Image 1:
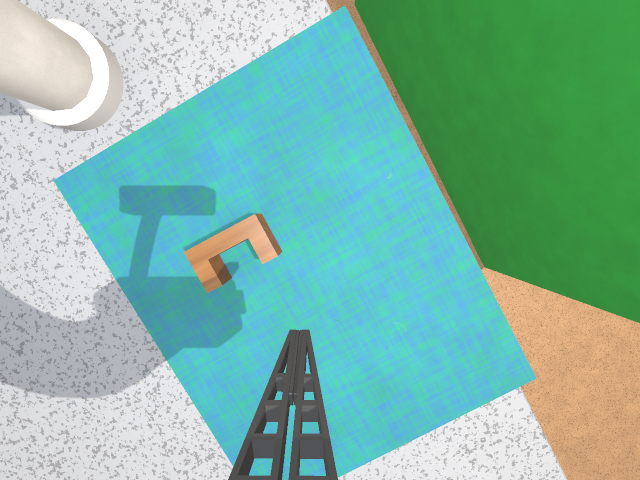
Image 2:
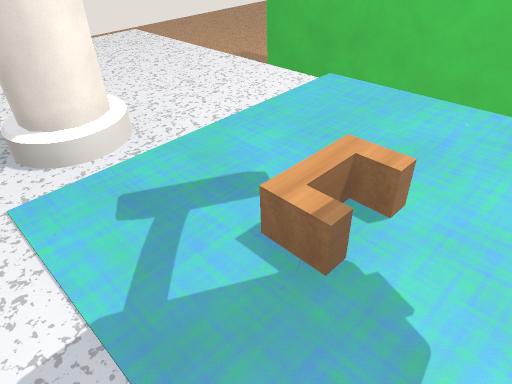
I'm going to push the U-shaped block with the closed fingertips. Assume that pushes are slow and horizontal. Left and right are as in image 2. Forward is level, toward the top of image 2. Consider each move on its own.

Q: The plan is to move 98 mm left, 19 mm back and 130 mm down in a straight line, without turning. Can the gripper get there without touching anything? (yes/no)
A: yes

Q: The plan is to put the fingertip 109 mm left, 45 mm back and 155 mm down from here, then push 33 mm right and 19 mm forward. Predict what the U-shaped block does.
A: It slides, and turns counterclockwise by about 15° (seen from above).
